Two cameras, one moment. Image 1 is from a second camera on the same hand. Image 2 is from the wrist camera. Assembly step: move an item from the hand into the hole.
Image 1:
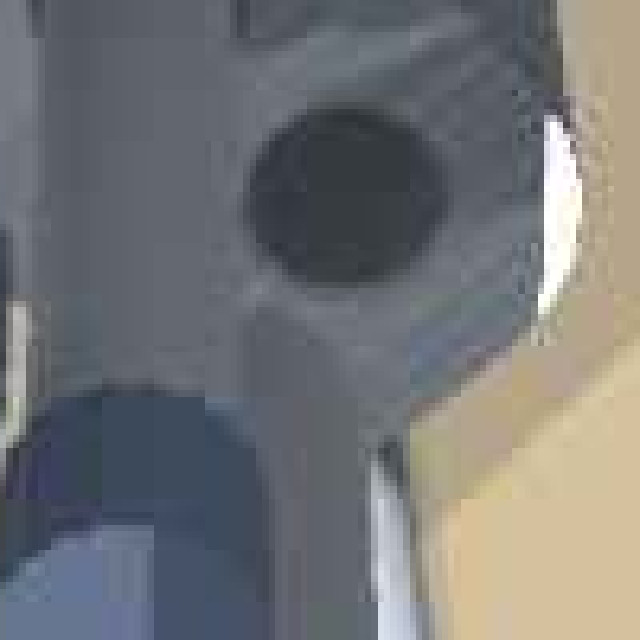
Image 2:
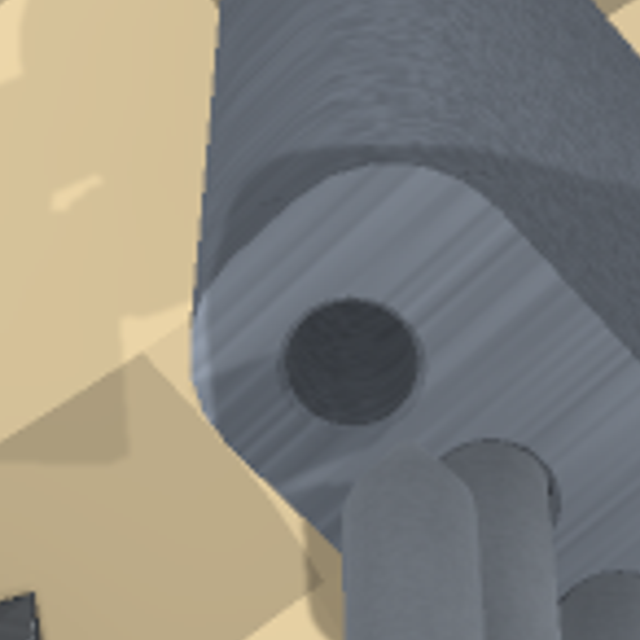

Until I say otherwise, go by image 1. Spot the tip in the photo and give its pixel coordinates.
[269, 325]
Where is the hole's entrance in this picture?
[344, 206]
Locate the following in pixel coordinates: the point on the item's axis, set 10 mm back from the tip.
[270, 425]
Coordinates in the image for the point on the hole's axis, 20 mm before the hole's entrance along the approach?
[355, 408]
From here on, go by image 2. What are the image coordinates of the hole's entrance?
[351, 368]
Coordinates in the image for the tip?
[407, 454]
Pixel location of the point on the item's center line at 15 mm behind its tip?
[411, 565]
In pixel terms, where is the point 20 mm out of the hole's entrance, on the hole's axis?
[350, 500]
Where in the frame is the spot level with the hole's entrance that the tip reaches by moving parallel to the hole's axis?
[406, 372]
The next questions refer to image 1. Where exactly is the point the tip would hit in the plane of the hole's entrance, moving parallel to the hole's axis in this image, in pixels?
[266, 200]
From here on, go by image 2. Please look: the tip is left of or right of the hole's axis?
Right
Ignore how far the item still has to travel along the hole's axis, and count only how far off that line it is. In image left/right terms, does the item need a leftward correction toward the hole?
Yes
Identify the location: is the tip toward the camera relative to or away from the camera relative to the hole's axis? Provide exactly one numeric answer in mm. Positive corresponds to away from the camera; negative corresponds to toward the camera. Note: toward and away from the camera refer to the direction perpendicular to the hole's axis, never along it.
0
